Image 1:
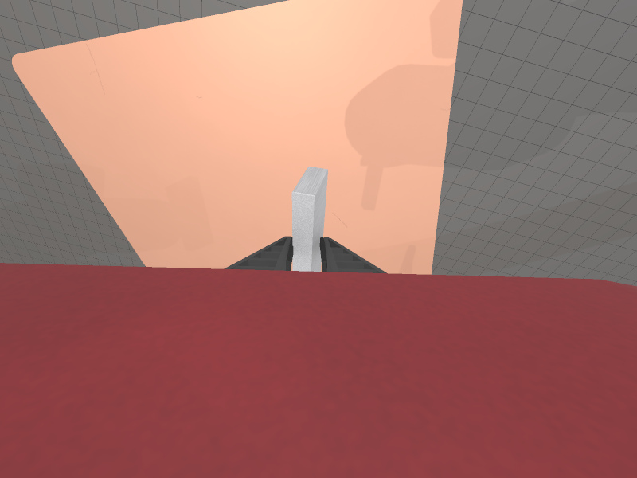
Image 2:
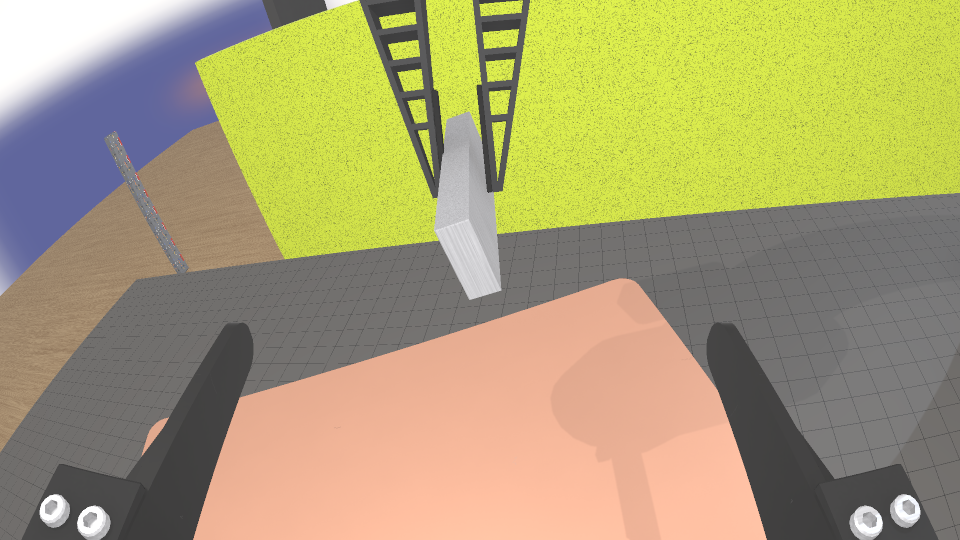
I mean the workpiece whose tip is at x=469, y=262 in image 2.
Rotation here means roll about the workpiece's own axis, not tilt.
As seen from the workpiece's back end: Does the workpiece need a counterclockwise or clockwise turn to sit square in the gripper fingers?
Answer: counterclockwise

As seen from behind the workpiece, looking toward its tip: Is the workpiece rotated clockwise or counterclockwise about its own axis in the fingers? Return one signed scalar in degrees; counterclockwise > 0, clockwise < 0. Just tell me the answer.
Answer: -14.8

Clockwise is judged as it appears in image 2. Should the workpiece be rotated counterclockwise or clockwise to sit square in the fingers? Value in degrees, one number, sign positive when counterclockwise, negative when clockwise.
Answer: -14.8
